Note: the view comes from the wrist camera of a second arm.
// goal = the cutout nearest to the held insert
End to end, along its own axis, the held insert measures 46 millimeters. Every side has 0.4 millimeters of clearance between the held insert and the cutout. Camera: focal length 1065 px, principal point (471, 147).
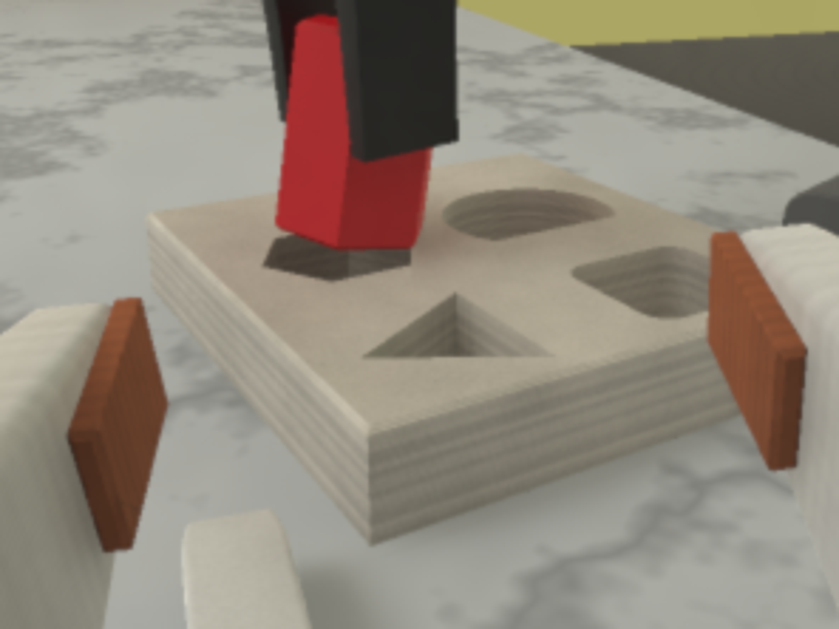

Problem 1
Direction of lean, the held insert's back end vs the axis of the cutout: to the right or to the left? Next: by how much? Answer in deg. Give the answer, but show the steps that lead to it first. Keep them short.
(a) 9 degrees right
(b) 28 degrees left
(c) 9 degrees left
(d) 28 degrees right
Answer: Lower end at (350, 230)
10 mm back along its center line: (355, 187)
If it were straight, that would be at (349, 187)
The difference has a component of 6.6 px to the right
At about 4.49 px/mm, that's 6.6 / 4.49 = 1.5 mm
Its back end leans asin(1.5 / 10) = 9° that way, so its lower end points to the left
So: a
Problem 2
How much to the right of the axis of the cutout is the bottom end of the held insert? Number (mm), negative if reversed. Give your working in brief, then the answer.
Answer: Lower end at (350, 230), cutout at (339, 251)
Gap along the axis ≈ 2.8 mm
Pushed straight in, it lands at (350, 242)
Its miss has a component of 11.1 px to the right
Scale that way ≈ 4.5 px/mm
Offset = 11.1 / 4.5 = 2.5 mm
So: 2.5
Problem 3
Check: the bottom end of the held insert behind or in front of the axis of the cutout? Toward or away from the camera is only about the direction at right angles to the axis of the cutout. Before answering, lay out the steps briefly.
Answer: Lower end at (350, 230), cutout at (339, 251)
Gap along the axis ≈ 2.8 mm
Pushed straight in, it lands at (350, 242)
Its miss has a component of 8.8 px away from the viewer
Scale that way ≈ 1.51 px/mm
Offset = 8.8 / 1.51 = 5.8 mm
So: Behind
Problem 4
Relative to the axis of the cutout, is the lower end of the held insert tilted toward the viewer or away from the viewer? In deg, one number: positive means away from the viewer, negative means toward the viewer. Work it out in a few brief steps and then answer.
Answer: If it were straight, the held insert would be seen about 71° from end-on
It's seen about 74° from end-on
Its back end leans 74 - 71 = 3° away from the viewer, so its lower end points toward the viewer
So: -3
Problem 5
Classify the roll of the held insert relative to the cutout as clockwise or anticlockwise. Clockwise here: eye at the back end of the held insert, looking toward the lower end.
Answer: Clockwise
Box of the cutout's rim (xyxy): [263, 226, 412, 280]
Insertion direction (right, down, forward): [0.00, 0.97, 0.25]
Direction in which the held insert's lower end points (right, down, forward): [-0.14, 0.97, 0.19]
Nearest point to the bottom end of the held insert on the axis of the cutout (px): (339, 239)
